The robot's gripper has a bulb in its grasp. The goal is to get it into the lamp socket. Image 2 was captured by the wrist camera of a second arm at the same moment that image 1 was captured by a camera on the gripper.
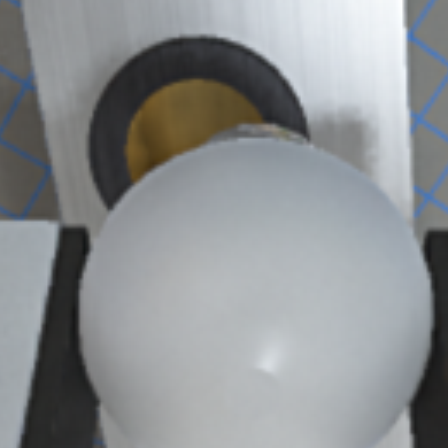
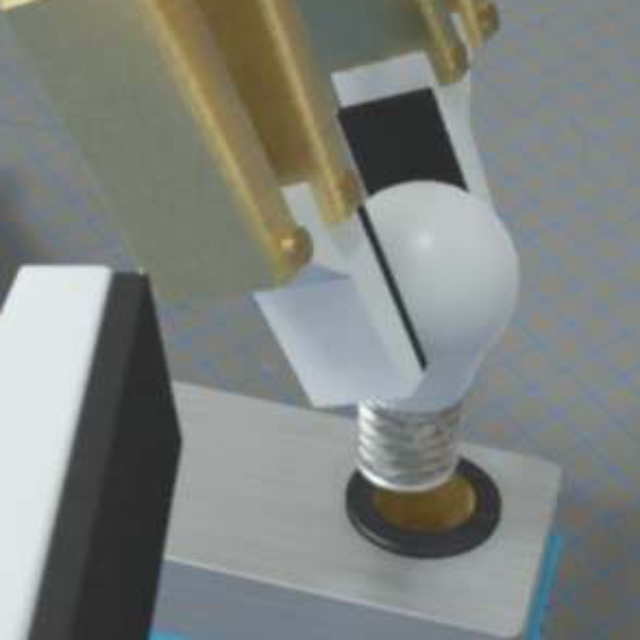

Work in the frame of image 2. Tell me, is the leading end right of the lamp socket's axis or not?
no

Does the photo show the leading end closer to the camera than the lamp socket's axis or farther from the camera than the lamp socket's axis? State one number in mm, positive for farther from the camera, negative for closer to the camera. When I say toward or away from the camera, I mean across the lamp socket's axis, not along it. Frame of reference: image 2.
-6

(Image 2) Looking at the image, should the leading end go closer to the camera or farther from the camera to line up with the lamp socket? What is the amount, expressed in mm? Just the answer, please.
6 mm farther

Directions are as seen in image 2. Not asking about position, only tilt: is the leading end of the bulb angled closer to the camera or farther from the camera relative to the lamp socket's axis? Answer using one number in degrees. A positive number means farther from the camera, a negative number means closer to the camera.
0
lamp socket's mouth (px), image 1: [198, 154]
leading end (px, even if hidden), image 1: [256, 197]
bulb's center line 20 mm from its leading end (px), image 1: [255, 256]
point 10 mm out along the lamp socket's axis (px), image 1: [193, 174]
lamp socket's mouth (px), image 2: [423, 496]
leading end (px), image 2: [405, 460]
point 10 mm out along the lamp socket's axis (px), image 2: [428, 452]
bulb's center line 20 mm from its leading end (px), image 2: [415, 361]
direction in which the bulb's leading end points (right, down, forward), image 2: [-0.06, 0.74, 0.67]
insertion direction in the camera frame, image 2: [-0.06, 0.74, 0.67]
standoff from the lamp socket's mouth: 13 mm
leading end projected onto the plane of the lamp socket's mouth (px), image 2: [400, 519]
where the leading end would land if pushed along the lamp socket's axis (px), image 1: [256, 167]
